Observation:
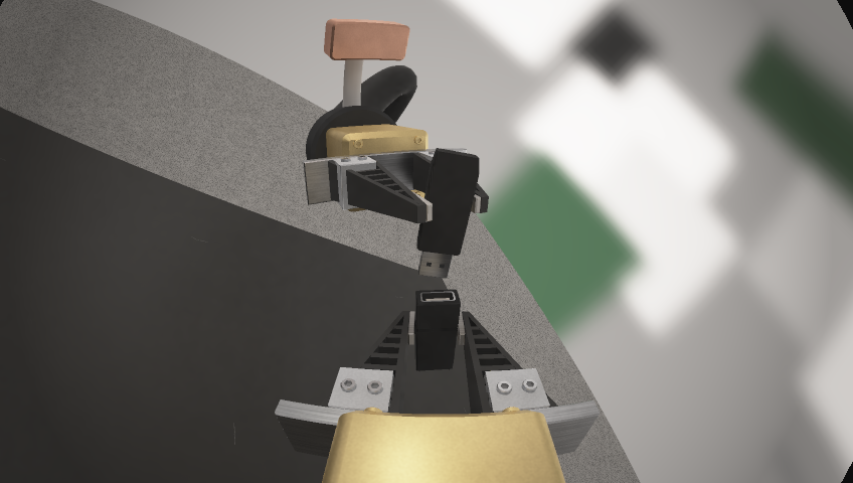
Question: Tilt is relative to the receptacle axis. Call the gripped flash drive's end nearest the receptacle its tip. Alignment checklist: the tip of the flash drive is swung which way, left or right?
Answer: left
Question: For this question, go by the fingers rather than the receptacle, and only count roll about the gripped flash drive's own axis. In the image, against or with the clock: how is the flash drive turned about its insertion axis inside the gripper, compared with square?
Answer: with the clock
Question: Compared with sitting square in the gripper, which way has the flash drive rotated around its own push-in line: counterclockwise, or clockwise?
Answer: It has rotated clockwise, by 24 degrees.
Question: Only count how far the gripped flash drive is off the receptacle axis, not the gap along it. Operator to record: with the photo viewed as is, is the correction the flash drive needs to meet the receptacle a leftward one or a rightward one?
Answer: Rightward
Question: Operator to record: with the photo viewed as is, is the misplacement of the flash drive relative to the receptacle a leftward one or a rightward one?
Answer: Leftward
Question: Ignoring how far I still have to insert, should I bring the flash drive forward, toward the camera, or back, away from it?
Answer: I should bring it forward.
